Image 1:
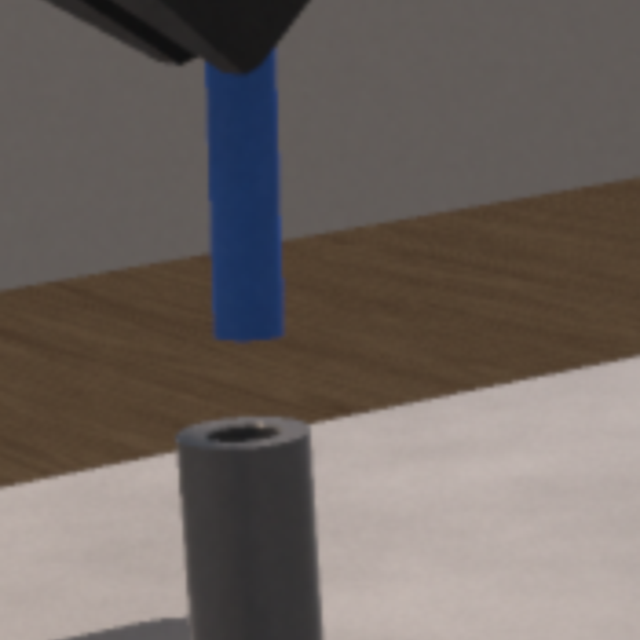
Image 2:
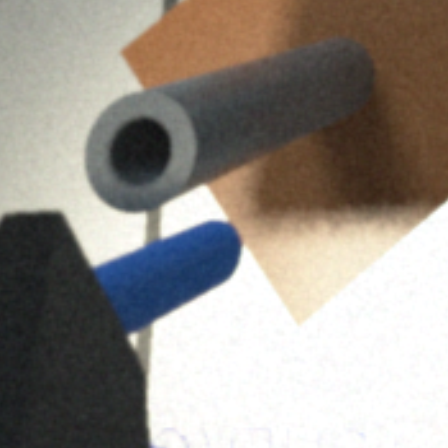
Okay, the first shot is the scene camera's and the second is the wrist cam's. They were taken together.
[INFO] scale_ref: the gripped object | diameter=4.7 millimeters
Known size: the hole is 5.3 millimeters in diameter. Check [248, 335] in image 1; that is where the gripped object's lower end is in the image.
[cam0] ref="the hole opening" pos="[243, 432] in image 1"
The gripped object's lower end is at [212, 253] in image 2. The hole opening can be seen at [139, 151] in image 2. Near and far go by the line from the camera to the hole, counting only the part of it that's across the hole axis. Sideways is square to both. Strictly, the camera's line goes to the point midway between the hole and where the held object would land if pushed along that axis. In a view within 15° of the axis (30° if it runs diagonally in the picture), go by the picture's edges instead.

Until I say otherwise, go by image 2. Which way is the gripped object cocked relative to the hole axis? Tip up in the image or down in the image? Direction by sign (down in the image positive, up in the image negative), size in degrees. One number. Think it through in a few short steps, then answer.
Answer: Tip at [212, 253]
10 mm back along its center line: [139, 288]
If it were straight, that would be at [142, 297]
The difference has a component of 9.4 px up in the image
At about 16.28 px/mm, that's 9.4 / 16.28 = 0.6 mm
Its tail end leans asin(0.6 / 10) = 3° that way, so its tip points down in the image
Final answer: +3
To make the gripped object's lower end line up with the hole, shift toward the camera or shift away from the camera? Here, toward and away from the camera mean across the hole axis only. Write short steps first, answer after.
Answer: Image 2: tip at [212, 253], hole at [139, 151]
Image 1: tip at [248, 335], hole at [243, 432]
Let g be the gap along the axis, d the offset away from image 2's camera, and s the offset downward in image 2
s ≈ 9.4 mm
In image 2 it looks -3.1 mm out along the axis: 0.48 g + 0.88 d - 0.08 s = -3.1
In image 1 it looks 6.5 mm out along the axis: 0.97 g + 0.14 d - 0.19 s = 6.5
Solving: g = 9.7 mm, d = -8.0 mm
Final answer: away
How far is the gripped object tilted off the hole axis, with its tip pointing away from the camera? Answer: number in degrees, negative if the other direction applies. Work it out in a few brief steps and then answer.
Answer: Tip at [212, 253]
10 mm back along its center line: [139, 288]
If it were straight, that would be at [142, 297]
The difference has a component of 0.1 px toward the camera
At about 15.84 px/mm, that's 0.1 / 15.84 = 0.0 mm
Its tail end leans asin(0.0 / 10) = 0° that way
Final answer: 0
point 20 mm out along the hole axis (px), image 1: [224, 154]
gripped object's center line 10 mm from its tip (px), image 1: [244, 187]
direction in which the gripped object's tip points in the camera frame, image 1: [0.04, 0.99, 0.16]
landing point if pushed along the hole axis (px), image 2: [264, 220]
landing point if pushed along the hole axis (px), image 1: [257, 473]
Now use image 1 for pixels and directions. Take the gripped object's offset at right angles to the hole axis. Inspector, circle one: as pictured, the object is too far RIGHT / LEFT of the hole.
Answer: Right
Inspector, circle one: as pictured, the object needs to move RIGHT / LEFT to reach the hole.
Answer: Left
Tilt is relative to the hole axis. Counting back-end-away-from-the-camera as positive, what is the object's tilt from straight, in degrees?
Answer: 3 degrees
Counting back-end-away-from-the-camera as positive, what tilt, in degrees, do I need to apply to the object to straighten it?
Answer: -3 degrees
